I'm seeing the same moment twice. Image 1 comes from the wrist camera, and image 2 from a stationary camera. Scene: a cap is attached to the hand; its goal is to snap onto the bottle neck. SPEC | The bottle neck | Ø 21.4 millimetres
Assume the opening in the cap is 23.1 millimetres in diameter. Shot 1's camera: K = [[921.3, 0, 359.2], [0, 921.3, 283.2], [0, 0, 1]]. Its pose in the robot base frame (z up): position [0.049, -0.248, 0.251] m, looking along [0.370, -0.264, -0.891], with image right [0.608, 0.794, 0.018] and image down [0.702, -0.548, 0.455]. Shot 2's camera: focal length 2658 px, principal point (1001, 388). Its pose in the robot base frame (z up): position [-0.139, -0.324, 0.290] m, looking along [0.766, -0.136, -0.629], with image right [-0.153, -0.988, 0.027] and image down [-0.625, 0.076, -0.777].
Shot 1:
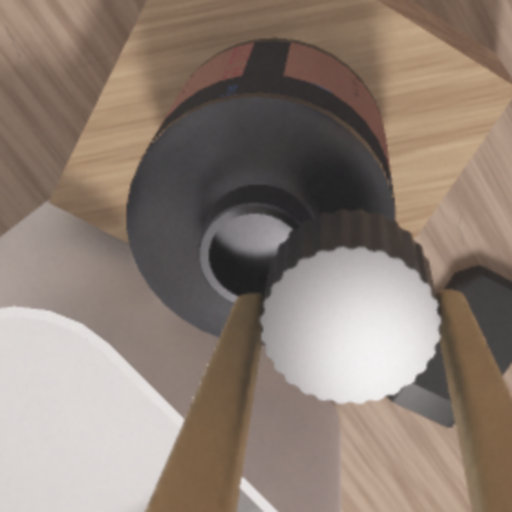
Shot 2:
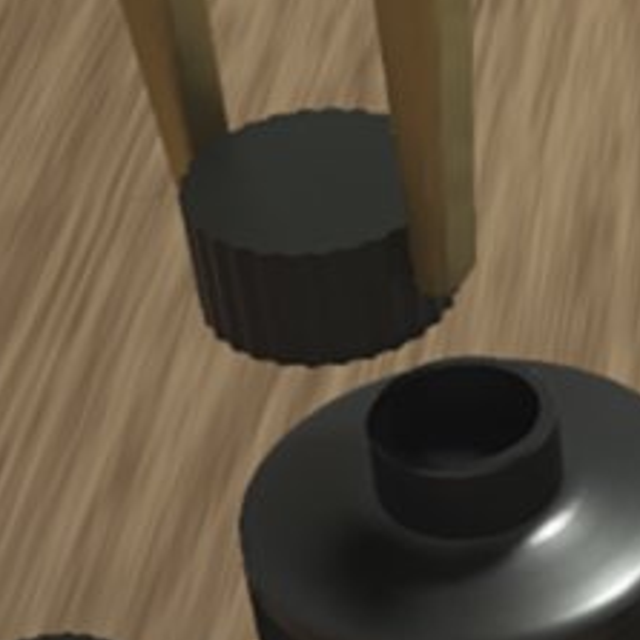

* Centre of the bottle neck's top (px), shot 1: (256, 258)
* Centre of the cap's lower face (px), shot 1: (349, 285)
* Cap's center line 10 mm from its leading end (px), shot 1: (350, 313)
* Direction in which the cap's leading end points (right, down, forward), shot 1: [-0.02, -0.45, 0.89]
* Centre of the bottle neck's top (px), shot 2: (461, 412)
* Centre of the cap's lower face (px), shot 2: (331, 289)
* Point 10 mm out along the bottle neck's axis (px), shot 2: (452, 342)
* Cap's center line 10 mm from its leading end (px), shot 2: (319, 216)
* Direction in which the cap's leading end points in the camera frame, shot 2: [-0.03, 0.78, 0.63]
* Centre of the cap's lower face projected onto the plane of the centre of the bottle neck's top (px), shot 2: (343, 363)
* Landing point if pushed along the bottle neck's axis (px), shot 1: (349, 258)
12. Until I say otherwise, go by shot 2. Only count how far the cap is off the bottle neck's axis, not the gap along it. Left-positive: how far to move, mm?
-12.1 mm
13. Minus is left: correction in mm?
12.1 mm
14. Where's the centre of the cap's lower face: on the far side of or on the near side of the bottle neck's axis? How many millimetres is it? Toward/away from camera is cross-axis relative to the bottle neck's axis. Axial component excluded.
11.9 mm to the far side
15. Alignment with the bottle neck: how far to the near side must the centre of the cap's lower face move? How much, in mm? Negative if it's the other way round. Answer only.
11.9
